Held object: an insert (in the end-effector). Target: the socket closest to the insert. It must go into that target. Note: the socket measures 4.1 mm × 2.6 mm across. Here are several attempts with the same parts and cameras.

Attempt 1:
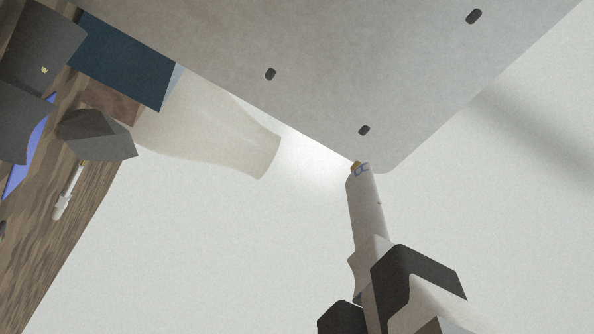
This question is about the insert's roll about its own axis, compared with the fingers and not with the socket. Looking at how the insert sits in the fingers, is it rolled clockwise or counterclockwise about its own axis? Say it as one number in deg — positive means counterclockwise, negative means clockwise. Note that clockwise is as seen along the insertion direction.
0
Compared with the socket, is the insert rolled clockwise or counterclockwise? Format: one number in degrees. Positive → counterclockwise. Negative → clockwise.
0
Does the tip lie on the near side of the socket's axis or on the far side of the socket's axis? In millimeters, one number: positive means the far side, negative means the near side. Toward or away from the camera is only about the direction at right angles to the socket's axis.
-1.7
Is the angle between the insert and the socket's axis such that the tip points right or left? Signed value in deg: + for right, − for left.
-7
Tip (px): [355, 165]
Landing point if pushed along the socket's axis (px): [355, 126]
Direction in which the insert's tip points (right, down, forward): [0.00, -0.55, 0.84]

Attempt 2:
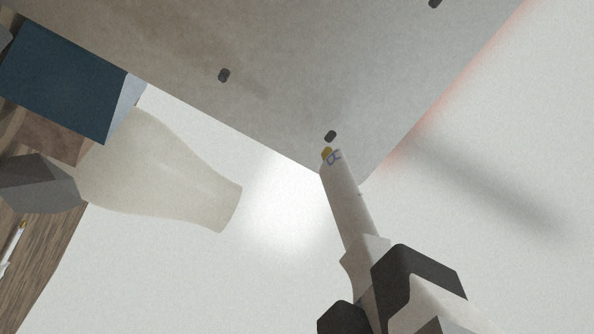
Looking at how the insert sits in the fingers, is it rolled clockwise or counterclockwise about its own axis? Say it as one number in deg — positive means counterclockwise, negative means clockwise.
5
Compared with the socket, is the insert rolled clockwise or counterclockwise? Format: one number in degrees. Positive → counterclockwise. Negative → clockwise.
5
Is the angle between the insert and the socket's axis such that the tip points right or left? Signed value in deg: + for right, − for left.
-10
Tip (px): [326, 151]
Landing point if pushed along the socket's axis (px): [324, 137]
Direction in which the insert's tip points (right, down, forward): [-0.18, -0.63, 0.76]

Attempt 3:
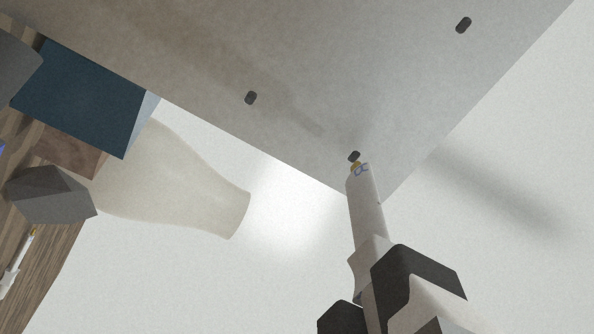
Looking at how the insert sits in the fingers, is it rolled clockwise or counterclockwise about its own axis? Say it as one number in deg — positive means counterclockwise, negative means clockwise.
0
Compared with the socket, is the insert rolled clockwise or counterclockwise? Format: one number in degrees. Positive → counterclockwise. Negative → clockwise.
0
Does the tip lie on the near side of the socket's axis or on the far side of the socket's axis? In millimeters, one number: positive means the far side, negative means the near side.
0.0
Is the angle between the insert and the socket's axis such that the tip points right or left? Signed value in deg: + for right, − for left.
0
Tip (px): [355, 165]
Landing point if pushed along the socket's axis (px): [353, 156]
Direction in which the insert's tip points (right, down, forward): [0.00, -0.55, 0.84]

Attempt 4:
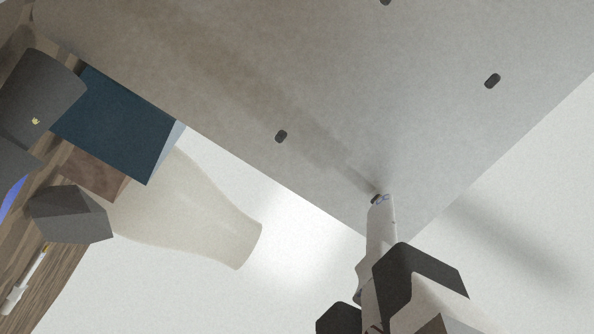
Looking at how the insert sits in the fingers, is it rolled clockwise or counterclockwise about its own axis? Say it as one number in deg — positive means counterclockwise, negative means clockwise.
0
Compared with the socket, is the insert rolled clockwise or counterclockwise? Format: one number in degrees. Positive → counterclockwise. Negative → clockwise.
1
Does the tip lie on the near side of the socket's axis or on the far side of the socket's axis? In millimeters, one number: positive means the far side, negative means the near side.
-0.6
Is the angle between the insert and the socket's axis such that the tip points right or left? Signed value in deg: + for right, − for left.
4
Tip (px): [379, 200]
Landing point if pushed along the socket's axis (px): [379, 197]
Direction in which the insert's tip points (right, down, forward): [0.16, -0.33, 0.93]

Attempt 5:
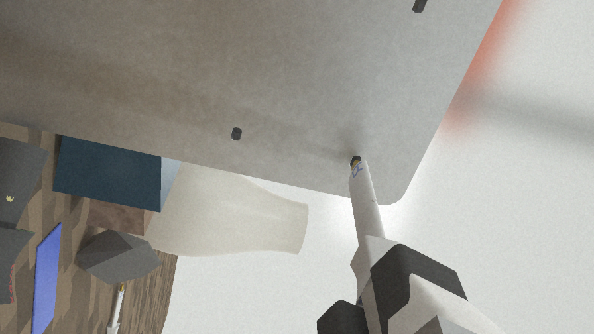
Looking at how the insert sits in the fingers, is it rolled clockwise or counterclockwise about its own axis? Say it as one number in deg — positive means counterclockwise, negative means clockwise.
17
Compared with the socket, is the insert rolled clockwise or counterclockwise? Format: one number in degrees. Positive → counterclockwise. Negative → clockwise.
0
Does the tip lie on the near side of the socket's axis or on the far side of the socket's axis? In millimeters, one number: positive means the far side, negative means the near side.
0.1
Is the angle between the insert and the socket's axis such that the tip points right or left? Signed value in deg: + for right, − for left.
0
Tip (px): [355, 165]
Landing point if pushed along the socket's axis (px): [355, 162]
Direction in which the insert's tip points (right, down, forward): [0.00, -0.55, 0.84]

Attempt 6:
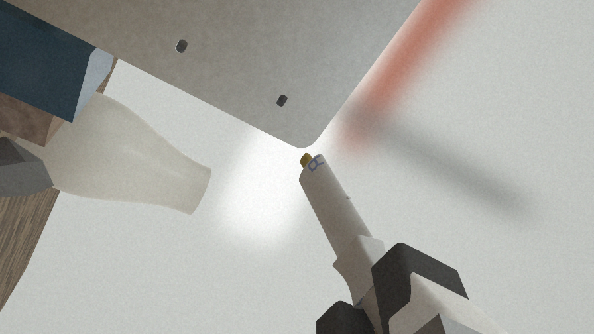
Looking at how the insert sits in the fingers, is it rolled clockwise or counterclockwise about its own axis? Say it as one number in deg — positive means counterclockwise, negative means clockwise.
-1
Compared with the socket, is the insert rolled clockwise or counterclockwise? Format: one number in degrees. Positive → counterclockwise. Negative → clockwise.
0
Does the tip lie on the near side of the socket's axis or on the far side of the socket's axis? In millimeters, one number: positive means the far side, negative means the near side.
4.1
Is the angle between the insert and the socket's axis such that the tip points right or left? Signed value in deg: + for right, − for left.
-13
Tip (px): [304, 158]
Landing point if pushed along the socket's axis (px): [297, 110]
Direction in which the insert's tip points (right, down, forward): [-0.31, -0.59, 0.74]
